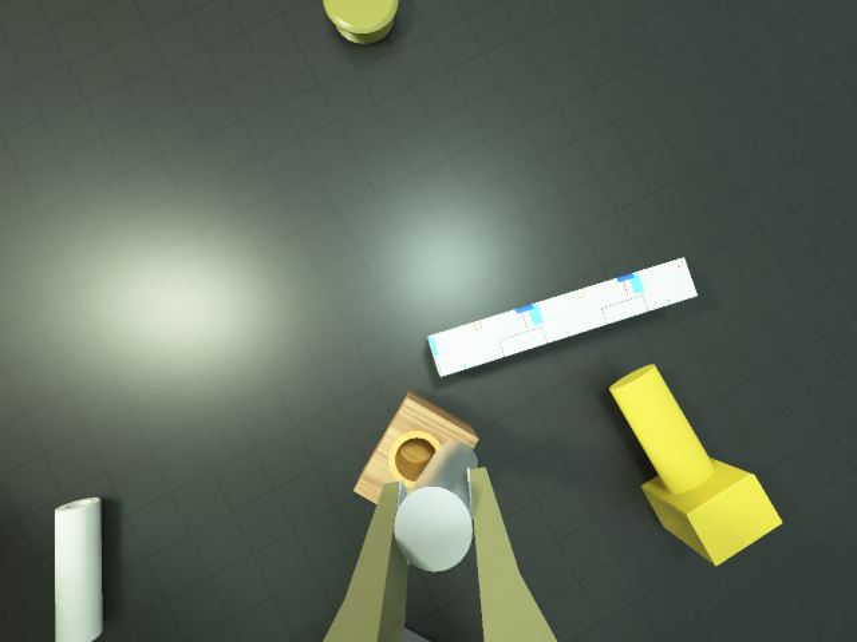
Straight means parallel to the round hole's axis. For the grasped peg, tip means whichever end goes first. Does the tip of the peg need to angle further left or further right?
Further left

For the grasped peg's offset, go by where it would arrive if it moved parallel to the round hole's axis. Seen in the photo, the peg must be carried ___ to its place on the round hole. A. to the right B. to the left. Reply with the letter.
B

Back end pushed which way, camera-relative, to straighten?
Away from the camera.

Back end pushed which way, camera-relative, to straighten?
Away from the camera.

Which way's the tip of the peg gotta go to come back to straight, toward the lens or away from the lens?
Toward
